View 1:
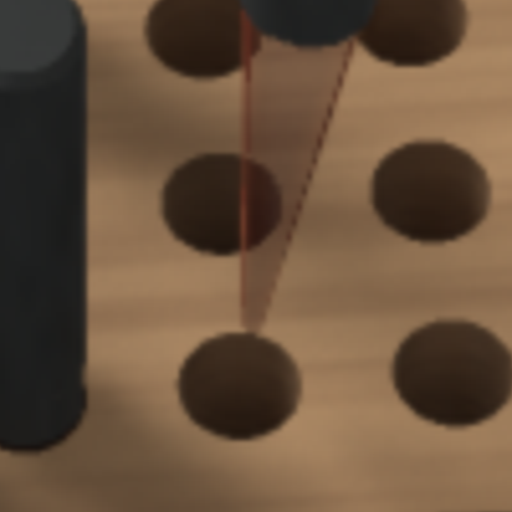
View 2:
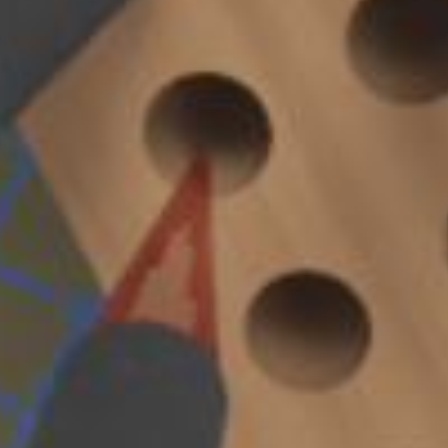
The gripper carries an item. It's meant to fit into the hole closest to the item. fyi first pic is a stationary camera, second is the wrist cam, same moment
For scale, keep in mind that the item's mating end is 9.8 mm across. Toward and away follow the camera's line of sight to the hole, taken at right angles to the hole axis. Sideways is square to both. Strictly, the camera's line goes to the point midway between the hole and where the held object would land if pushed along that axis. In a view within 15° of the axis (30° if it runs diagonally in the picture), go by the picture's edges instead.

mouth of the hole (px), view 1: (239, 385)
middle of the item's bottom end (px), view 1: (251, 323)
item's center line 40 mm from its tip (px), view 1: (297, 47)
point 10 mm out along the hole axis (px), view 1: (243, 329)
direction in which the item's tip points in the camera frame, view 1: [-0.06, 0.55, 0.83]
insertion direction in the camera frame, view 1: [0.00, 0.50, 0.87]
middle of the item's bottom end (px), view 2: (199, 171)
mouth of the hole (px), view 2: (207, 135)
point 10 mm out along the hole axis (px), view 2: (188, 165)
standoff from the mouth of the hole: 10.0 mm
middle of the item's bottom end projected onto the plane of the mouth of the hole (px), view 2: (217, 140)
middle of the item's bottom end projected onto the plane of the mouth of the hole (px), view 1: (247, 379)

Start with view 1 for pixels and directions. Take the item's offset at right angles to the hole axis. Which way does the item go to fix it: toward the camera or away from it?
Toward the camera, 0.7 mm.

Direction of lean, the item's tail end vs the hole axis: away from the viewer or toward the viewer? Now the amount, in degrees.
away, 4 degrees

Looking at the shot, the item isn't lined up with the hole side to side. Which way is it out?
Right

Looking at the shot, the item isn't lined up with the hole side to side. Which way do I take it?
Left

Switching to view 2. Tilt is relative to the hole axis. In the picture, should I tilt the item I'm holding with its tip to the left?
No

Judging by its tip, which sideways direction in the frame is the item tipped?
Left
